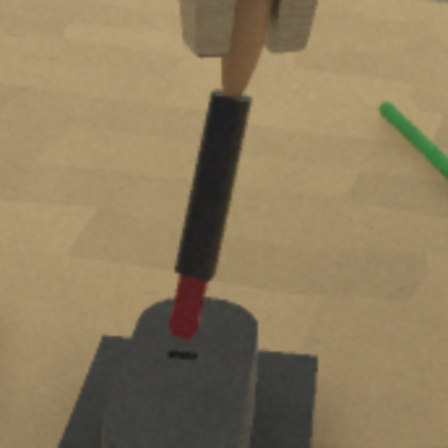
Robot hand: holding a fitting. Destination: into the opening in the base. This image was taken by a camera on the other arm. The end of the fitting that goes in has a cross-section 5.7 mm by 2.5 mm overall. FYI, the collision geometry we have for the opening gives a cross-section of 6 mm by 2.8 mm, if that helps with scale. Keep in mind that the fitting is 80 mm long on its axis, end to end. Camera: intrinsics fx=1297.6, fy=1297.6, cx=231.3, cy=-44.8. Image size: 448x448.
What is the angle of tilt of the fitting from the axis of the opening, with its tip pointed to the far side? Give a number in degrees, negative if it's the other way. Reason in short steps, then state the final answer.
If it were straight, the fitting would be seen about 59° from end-on
It's seen about 69° from end-on
Its top leans 69 - 59 = 10° to the far side, so its tip points to the near side
So: -10

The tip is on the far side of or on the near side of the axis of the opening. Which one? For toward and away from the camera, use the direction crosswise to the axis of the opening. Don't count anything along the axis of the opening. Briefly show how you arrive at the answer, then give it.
Tip at (181, 336), opening at (182, 355)
Gap along the axis ≈ 5.7 mm
Pushed straight in, it lands at (180, 362)
Its miss has a component of 7.0 px to the near side
Scale that way ≈ 2.69 px/mm
Offset = 7.0 / 2.69 = 2.6 mm
So: Near side

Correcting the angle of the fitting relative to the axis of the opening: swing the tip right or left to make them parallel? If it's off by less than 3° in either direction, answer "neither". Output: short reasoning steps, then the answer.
Tip at (181, 336)
50 mm back along its center line: (231, 95)
If it were straight, that would be at (189, 102)
The difference has a component of 42.6 px right
At about 5.13 px/mm, that's 42.6 / 5.13 = 8.3 mm
Its top leans asin(8.3 / 50) = 10° that way, so its tip points left
So: Right

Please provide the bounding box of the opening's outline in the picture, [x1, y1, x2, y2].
[166, 350, 198, 360]

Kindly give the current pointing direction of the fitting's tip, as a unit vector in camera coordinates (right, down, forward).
[-0.20, 0.98, 0.07]

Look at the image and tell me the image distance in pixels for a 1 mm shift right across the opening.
4.9

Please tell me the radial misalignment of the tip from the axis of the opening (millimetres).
2.6 mm
